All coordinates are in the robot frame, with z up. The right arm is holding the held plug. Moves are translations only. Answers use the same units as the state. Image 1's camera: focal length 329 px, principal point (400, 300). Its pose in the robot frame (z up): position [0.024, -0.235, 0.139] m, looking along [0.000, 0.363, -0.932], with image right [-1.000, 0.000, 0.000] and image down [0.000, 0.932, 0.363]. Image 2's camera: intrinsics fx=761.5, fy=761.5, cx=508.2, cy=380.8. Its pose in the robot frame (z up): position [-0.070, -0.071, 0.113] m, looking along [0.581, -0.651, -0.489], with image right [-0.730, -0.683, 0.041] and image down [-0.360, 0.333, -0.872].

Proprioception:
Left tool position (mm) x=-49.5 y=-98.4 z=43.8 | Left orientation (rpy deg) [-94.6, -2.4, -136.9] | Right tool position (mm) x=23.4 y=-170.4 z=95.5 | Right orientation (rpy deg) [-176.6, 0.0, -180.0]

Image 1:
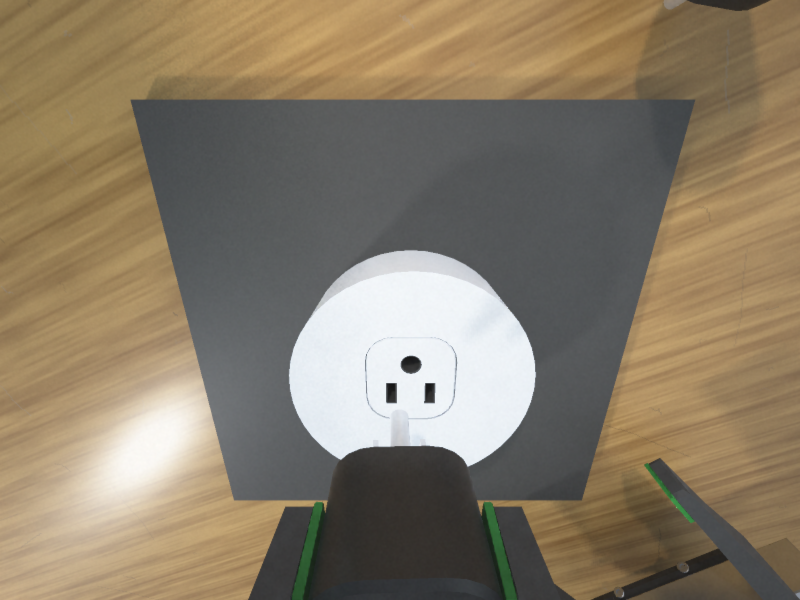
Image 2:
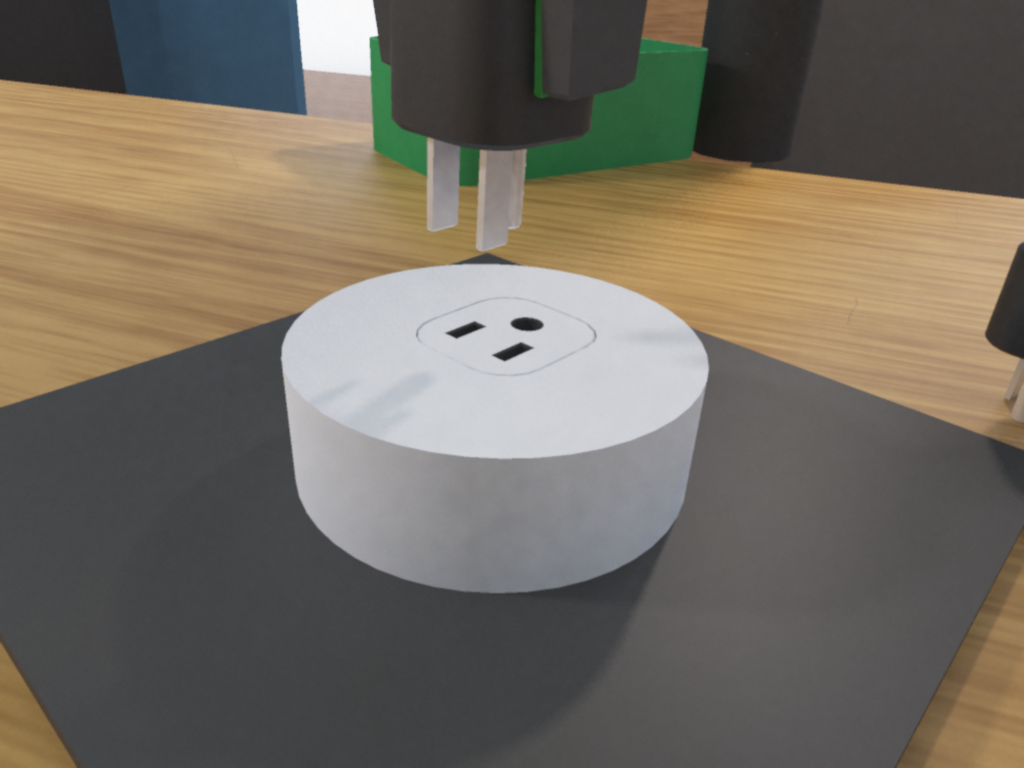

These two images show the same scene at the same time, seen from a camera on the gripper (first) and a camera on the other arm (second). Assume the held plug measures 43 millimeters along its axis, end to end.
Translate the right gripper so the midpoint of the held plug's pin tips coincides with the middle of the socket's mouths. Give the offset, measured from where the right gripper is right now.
x=-3.7 y=-2.8 z=-20.1
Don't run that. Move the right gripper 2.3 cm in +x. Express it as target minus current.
x=23.0 y=0.0 z=0.0
